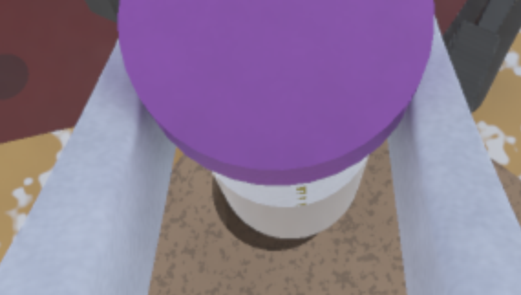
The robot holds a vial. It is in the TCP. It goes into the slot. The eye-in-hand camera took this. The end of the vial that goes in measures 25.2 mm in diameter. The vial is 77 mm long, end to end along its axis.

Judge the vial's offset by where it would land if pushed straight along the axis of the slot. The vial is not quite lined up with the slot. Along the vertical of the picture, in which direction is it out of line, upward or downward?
Downward

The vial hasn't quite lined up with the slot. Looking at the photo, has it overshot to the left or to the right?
It has overshot to the right.

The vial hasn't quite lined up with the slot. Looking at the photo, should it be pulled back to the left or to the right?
It should be pulled back to the left.
